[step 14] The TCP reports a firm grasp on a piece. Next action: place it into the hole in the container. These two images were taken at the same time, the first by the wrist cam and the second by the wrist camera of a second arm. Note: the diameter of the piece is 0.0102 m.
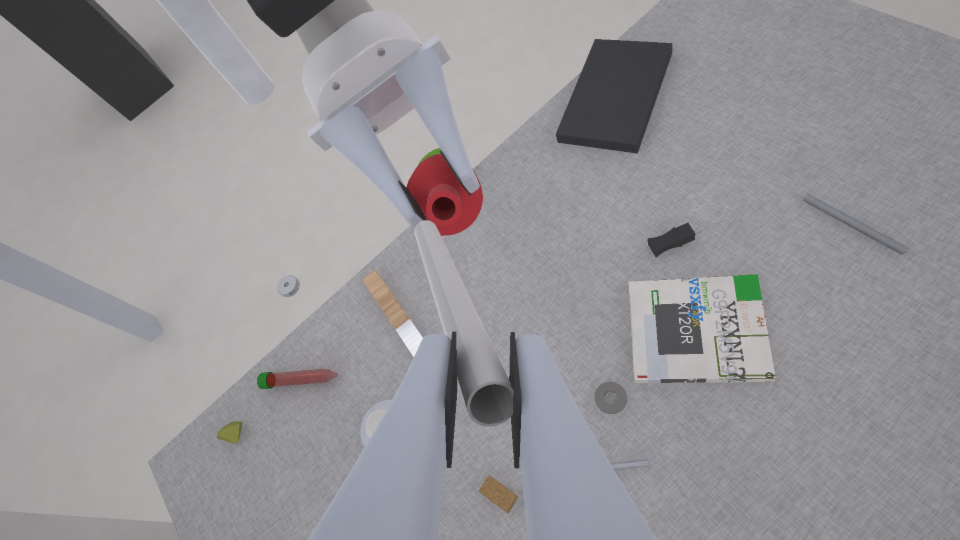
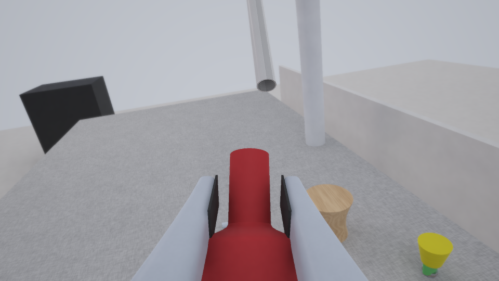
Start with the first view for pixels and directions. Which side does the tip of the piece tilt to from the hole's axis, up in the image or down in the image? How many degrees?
2° up
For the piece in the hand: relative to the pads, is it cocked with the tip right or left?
left
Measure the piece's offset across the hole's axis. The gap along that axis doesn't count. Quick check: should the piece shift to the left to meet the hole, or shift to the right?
It should shift to the right.
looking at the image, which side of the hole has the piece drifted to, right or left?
left
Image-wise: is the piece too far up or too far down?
Too far down
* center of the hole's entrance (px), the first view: (443, 208)
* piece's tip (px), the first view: (426, 231)
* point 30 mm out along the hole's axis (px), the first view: (443, 219)
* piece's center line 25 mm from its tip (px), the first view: (431, 246)
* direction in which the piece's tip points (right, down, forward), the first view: [-0.18, -0.30, 0.94]
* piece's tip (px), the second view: (266, 85)
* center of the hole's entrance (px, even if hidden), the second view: (249, 155)
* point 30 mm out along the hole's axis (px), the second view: (249, 99)
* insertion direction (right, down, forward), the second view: [0.00, 0.92, -0.39]
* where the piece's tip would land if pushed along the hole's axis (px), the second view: (268, 154)
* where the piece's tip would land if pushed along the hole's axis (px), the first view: (428, 216)
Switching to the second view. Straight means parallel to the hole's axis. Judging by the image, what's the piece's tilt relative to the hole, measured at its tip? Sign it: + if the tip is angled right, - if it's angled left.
5°
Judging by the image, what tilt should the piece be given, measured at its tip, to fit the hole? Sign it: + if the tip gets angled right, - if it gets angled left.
-5°
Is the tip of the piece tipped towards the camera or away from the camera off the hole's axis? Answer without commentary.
towards
